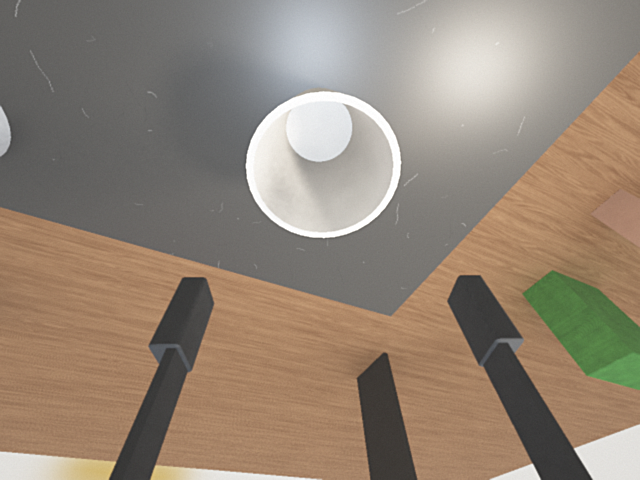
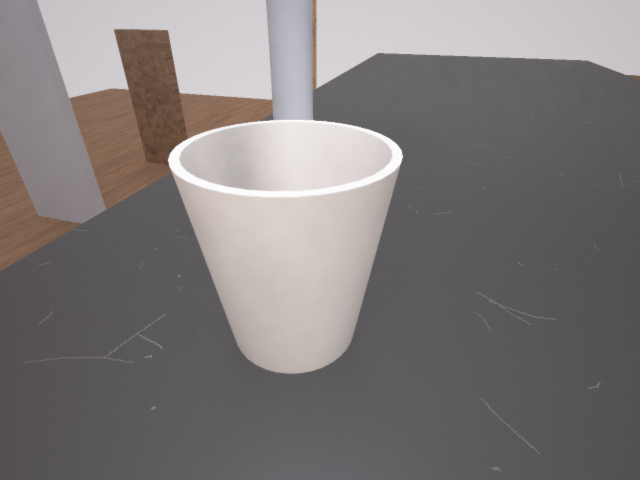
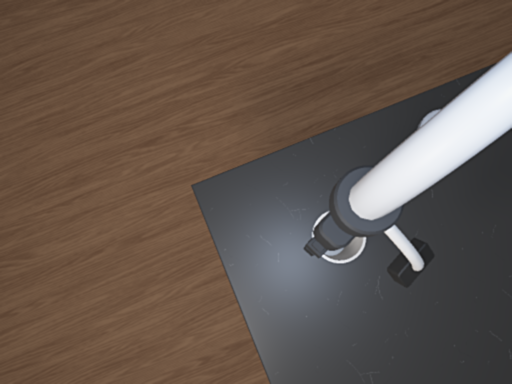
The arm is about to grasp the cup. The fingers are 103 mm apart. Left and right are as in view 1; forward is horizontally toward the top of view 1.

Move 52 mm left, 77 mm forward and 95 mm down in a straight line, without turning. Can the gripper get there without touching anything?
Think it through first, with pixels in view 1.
Path of the gripper's tip: (333, 289) to (226, 56)
Height above the table: 159 mm to 63 mm
After 94 mm, a finger hits the cup at (375, 117).
Answer: No.
